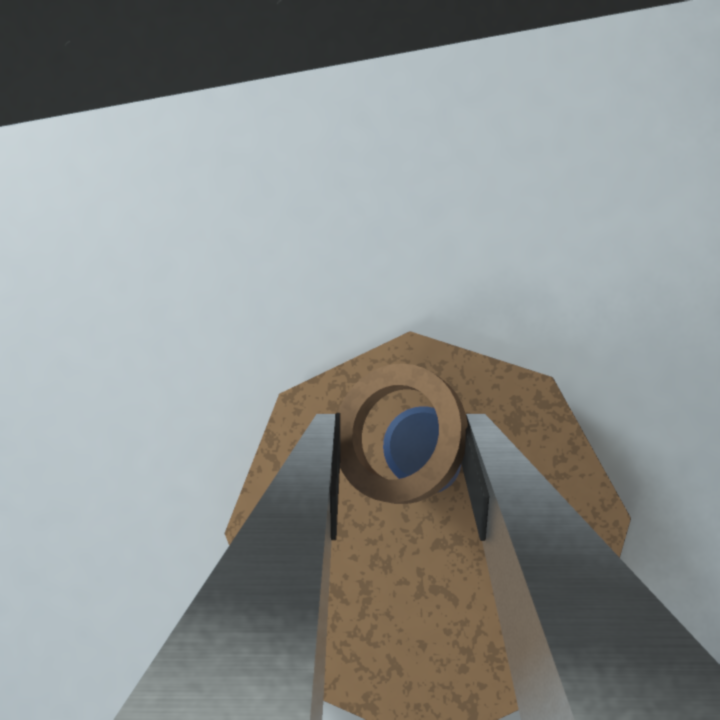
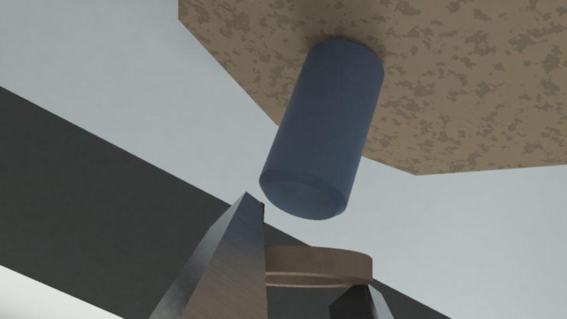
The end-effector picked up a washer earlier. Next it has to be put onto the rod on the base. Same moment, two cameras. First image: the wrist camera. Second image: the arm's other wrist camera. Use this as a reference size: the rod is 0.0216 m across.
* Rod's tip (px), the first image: (423, 445)
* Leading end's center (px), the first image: (403, 434)
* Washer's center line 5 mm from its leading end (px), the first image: (394, 431)
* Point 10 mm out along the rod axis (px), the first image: (421, 440)
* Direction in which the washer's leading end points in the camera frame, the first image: [0.47, 0.26, 0.85]
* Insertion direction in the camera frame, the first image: [0.13, 0.24, 0.96]
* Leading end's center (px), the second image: (296, 256)
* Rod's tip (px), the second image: (299, 201)
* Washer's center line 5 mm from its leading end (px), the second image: (296, 279)
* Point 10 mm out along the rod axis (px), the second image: (286, 239)
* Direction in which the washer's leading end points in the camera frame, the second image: [0.03, -0.96, 0.29]
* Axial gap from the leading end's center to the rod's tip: 12 mm
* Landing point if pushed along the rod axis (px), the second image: (311, 211)
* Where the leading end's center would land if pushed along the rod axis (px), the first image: (406, 440)

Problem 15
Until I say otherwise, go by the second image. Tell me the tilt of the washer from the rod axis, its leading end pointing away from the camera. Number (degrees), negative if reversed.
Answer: -12

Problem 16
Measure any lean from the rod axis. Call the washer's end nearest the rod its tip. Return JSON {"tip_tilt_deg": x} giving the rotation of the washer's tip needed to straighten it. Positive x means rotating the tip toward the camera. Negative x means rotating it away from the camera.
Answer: {"tip_tilt_deg": -12}

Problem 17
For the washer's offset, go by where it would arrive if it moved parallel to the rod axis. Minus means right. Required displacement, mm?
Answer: 3 mm

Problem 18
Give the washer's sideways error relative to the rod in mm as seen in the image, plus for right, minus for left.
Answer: +3 mm

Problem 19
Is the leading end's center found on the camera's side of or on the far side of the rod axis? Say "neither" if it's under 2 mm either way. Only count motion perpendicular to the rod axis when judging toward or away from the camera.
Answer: Far side

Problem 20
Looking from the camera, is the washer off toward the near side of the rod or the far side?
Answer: Far side

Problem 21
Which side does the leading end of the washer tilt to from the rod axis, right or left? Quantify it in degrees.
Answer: Left, 17°

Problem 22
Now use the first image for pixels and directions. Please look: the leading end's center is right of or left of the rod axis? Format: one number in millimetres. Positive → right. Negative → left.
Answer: -4

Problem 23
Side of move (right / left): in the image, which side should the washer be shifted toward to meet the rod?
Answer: Right
